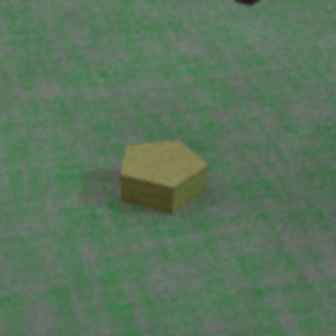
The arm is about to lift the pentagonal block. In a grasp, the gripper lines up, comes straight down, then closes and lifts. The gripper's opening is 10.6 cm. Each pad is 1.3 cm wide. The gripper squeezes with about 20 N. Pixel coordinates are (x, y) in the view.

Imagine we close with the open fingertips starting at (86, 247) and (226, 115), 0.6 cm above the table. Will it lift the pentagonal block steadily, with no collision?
Yes.
